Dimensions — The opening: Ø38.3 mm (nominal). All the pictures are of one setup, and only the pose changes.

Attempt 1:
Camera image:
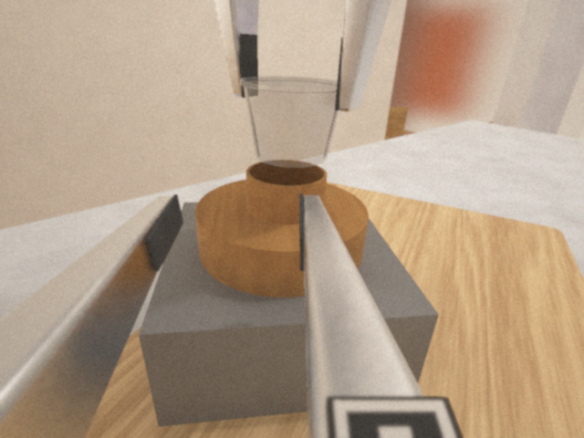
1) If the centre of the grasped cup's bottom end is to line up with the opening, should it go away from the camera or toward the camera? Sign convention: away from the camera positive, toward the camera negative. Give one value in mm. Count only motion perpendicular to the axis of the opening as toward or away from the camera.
-2.5

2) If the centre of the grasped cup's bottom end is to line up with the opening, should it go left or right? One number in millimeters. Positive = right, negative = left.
-1.9
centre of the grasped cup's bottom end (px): [291, 156]
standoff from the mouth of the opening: 7.5 mm

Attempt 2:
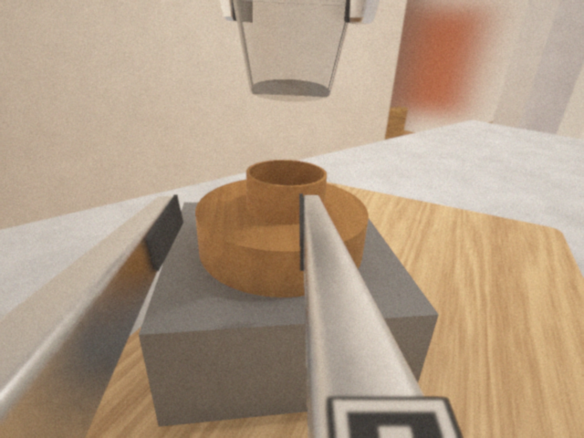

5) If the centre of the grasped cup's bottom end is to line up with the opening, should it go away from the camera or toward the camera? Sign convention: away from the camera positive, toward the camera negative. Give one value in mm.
+6.8

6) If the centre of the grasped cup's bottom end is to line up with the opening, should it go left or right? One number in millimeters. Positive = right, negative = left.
-0.3
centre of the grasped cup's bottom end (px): [290, 90]
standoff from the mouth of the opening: 40.1 mm

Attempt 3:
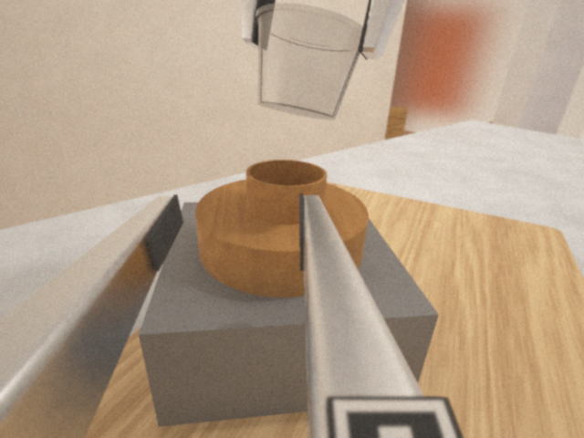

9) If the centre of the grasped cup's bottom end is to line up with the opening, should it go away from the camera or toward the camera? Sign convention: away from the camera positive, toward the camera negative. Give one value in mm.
+6.0

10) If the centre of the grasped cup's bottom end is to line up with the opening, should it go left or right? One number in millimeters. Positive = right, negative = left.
-3.5
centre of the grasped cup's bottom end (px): [296, 112]
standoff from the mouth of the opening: 30.8 mm

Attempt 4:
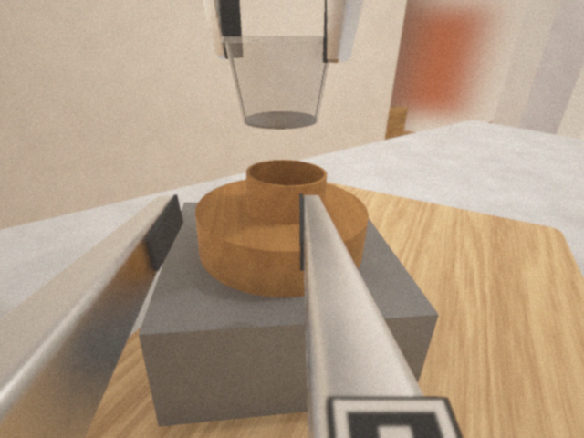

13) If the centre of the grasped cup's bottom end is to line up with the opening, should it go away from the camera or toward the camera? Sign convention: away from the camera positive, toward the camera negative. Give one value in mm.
-0.4

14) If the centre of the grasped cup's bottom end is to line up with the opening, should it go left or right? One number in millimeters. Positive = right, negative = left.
+3.8
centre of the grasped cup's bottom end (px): [280, 120]
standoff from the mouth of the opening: 25.6 mm

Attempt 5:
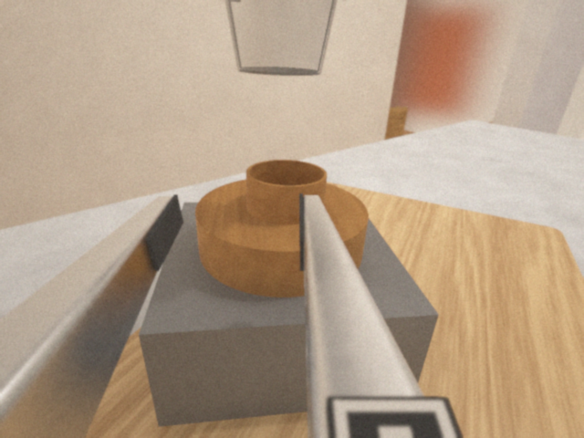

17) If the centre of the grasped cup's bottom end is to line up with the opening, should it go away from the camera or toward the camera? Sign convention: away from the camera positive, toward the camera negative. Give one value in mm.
+7.6

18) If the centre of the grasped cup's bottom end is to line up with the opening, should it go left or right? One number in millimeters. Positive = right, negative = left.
+4.7
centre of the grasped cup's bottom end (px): [279, 71]
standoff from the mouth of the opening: 47.5 mm

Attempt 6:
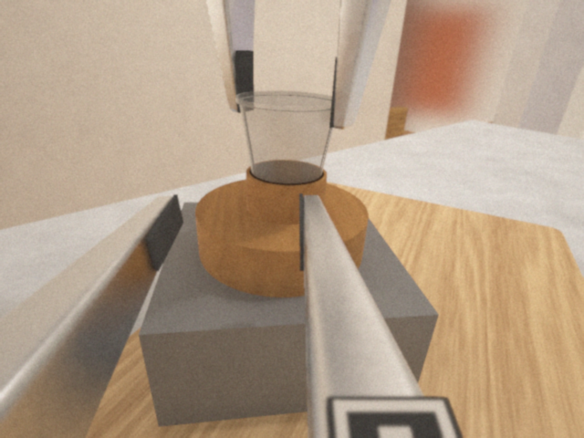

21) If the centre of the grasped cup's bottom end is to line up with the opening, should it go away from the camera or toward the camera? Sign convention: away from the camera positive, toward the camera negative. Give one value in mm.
0.0

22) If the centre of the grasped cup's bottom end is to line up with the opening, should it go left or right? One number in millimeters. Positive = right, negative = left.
0.0
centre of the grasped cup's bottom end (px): [286, 170]
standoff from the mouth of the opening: 0.6 mm

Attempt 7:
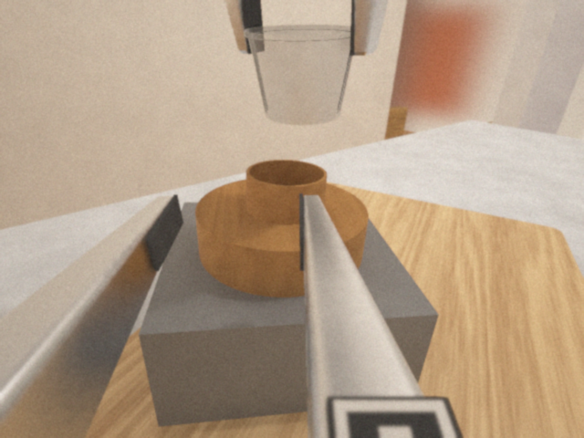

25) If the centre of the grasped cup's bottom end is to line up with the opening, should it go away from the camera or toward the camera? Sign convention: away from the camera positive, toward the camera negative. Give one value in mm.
-2.4

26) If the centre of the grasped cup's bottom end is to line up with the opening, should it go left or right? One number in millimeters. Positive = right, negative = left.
-6.5
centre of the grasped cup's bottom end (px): [302, 113]
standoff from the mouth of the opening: 28.9 mm

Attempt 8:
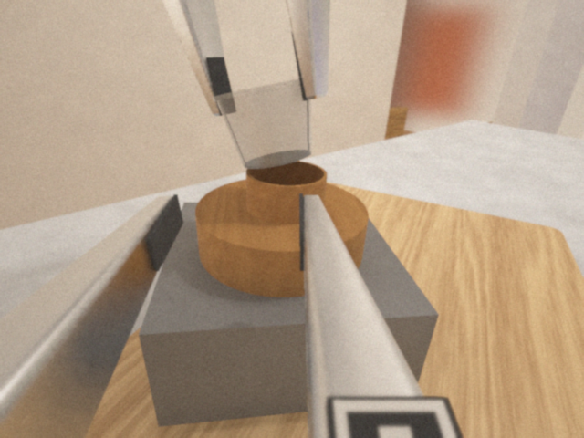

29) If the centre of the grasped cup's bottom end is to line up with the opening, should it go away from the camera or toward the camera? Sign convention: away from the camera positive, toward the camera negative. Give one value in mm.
-5.6

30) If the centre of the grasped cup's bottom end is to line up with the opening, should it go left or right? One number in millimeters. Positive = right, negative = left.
+5.0
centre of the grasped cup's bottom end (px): [277, 159]
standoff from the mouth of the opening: 4.6 mm
